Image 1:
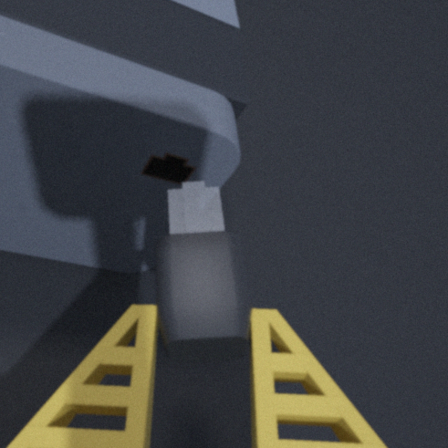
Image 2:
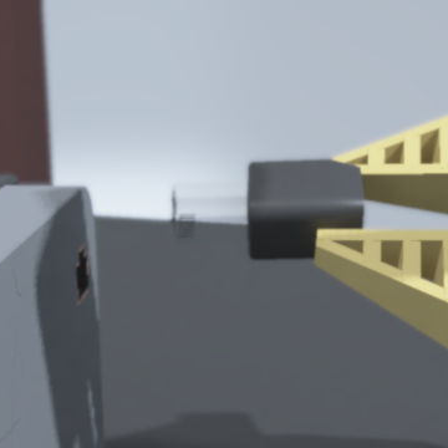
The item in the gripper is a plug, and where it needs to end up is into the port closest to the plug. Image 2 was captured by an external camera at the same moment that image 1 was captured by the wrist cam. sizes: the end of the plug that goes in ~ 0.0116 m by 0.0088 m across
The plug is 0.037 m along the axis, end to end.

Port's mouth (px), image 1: [168, 170]
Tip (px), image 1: [193, 196]
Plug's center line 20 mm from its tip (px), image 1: [199, 270]
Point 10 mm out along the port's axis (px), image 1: [169, 198]
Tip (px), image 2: [174, 212]
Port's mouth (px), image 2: [82, 277]
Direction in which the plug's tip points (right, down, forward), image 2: [-0.99, 0.01, 0.11]
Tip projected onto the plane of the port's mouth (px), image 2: [79, 212]
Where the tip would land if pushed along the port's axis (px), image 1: [189, 138]
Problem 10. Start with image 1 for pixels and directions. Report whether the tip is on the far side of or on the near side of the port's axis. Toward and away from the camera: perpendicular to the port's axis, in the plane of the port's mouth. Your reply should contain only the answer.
Near side
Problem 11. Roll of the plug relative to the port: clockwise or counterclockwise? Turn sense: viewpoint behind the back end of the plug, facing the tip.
Counterclockwise
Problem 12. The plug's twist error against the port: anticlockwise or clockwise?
The twist error is anticlockwise.
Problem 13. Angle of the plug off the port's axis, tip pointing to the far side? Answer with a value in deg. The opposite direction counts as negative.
+2
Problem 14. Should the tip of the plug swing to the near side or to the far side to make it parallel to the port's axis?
Near side
